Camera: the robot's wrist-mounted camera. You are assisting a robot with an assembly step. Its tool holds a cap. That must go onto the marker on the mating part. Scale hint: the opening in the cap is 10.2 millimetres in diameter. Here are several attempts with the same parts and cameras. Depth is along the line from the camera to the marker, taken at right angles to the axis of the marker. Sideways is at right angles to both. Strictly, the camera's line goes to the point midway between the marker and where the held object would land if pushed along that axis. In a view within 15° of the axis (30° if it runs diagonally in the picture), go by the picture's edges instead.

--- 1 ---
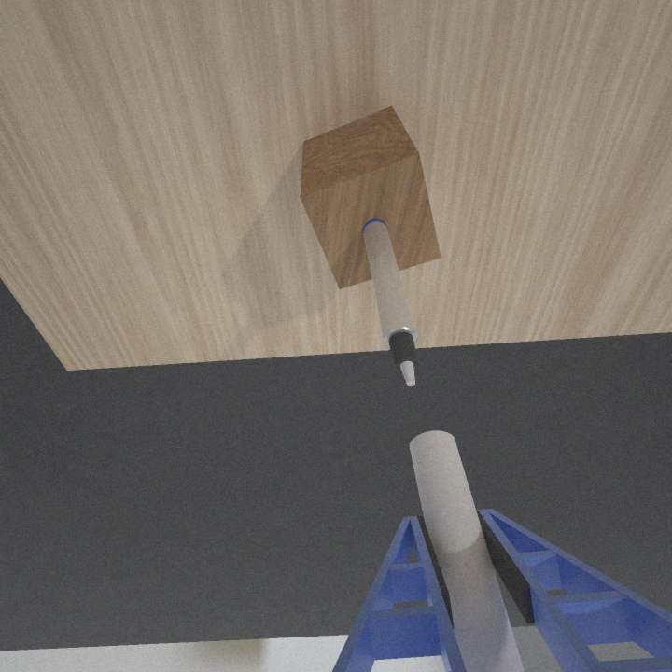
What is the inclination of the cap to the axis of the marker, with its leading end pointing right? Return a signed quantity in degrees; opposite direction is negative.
0
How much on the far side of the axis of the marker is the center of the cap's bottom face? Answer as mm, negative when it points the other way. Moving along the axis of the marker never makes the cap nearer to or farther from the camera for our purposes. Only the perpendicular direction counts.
4.1
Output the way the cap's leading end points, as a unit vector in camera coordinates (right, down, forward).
[-0.04, -0.68, 0.73]

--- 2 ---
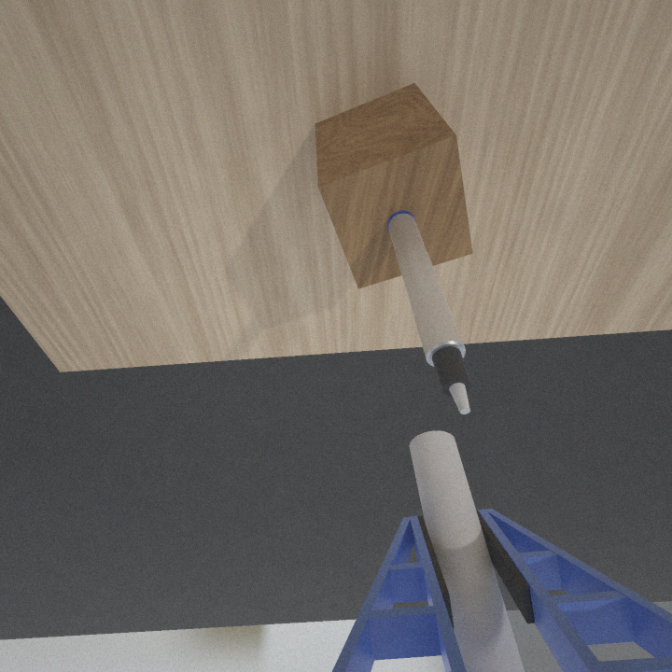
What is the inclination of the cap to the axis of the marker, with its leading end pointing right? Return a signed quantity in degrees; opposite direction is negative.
0
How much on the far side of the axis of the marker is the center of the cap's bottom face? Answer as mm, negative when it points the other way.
10.7
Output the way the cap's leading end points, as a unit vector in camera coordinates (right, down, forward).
[-0.04, -0.68, 0.73]

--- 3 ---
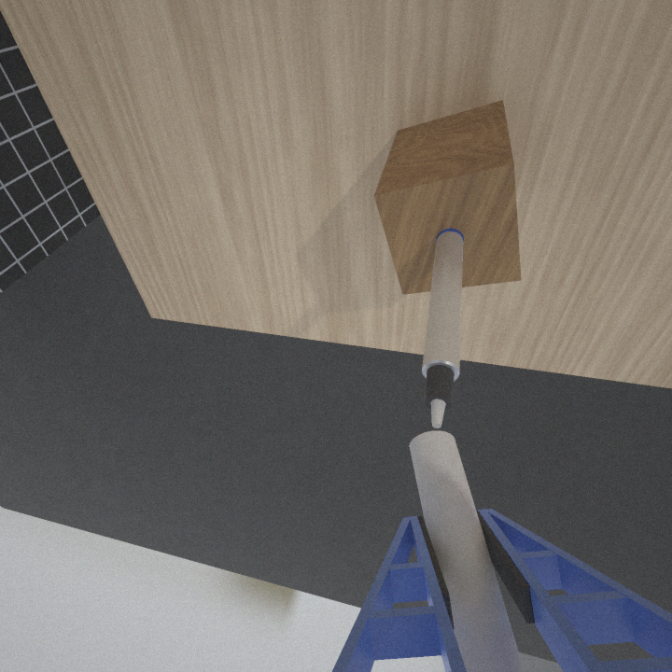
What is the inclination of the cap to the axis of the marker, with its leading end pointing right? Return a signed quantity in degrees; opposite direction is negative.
-16
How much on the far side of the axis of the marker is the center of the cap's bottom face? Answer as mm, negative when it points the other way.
1.7
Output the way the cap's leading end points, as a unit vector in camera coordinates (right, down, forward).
[-0.04, -0.68, 0.73]

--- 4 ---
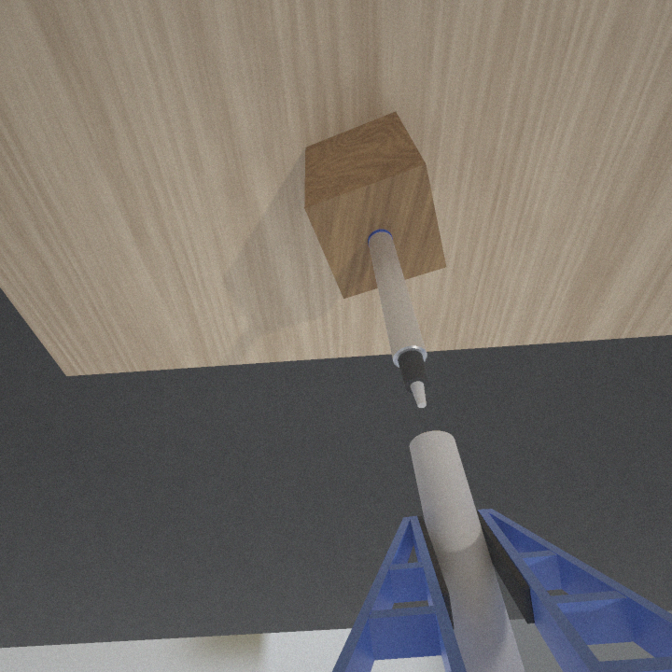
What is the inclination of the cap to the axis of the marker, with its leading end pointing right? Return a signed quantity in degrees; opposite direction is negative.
0
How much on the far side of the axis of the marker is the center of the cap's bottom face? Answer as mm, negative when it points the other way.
0.0
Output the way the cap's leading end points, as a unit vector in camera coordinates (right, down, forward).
[-0.03, -0.67, 0.74]

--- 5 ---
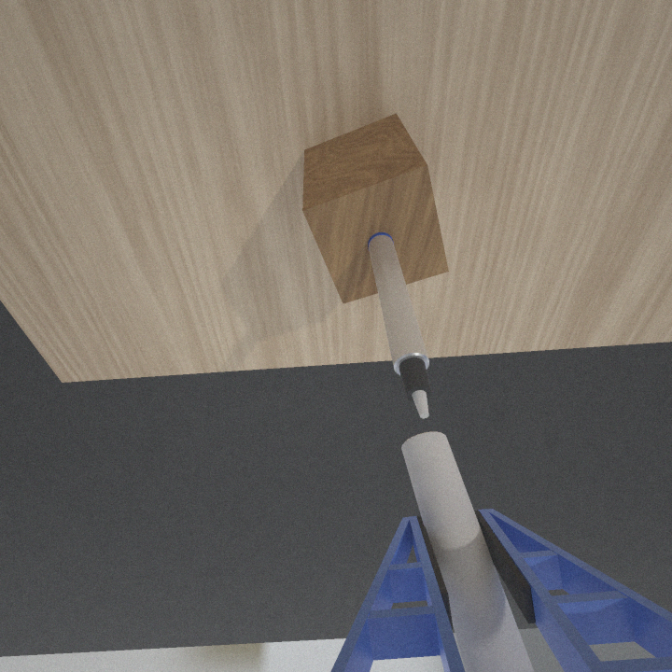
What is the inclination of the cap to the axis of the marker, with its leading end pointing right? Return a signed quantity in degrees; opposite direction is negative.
-5
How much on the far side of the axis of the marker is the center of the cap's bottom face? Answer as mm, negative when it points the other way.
0.3
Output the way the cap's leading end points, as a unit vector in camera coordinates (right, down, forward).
[-0.15, -0.75, 0.65]

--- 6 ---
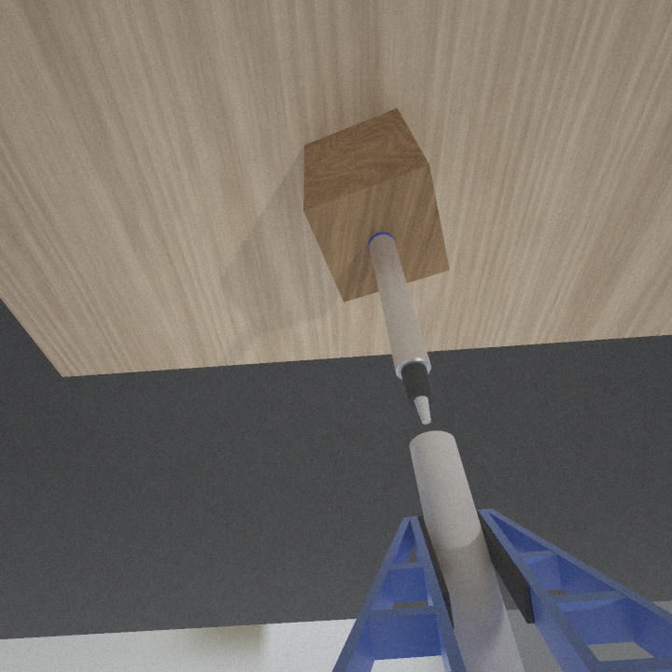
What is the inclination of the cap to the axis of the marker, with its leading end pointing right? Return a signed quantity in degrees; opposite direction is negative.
0
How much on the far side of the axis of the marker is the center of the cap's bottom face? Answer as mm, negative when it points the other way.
0.0
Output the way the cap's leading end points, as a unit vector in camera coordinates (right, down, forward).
[-0.04, -0.68, 0.73]

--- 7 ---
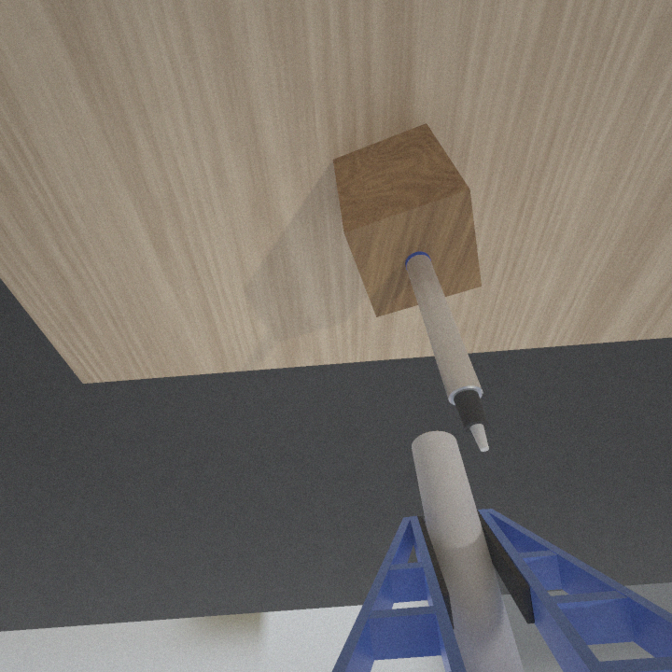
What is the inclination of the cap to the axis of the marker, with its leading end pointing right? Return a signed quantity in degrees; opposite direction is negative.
1
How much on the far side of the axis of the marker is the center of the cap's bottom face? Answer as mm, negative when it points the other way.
-16.3
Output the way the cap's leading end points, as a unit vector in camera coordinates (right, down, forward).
[0.00, -0.63, 0.78]
